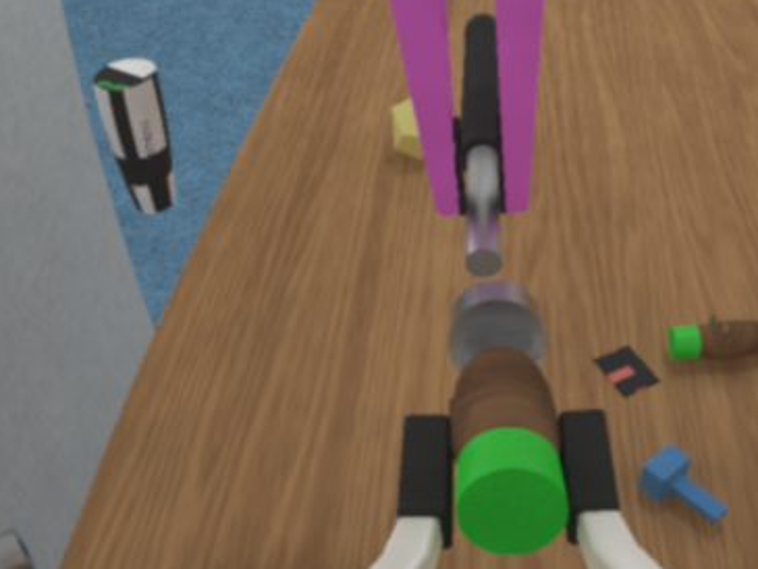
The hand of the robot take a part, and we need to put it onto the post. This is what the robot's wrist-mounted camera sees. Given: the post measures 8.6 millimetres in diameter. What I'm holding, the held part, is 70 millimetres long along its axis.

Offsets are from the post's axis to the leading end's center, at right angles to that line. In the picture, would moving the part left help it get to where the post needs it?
Yes
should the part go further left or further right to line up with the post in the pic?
further left
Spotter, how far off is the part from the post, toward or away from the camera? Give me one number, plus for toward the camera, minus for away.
-1.0 mm
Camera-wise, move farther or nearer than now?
Nearer
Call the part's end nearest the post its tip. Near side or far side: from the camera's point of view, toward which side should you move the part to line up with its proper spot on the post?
Near side
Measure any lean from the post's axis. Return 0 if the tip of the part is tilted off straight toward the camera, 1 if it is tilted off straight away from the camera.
1
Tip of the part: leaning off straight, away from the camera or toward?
Away
